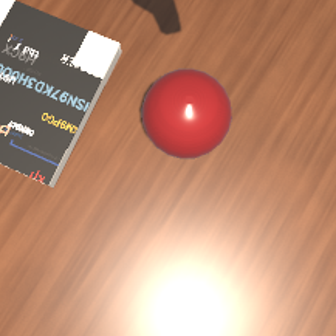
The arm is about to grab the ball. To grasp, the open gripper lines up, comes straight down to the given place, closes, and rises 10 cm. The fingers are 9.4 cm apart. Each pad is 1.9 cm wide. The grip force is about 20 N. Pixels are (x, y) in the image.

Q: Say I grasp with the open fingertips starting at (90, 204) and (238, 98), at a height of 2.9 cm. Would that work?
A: Yes.
